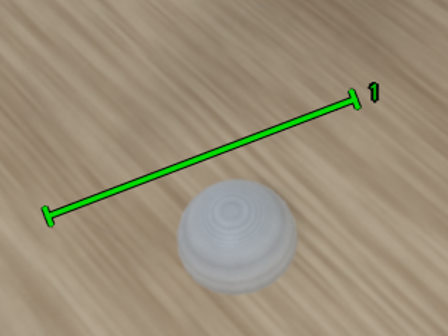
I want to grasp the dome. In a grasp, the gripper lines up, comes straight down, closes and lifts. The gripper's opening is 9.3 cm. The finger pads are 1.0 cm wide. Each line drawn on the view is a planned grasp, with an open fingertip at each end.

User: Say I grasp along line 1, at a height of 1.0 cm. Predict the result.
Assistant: The fingers miss it, and close on air.
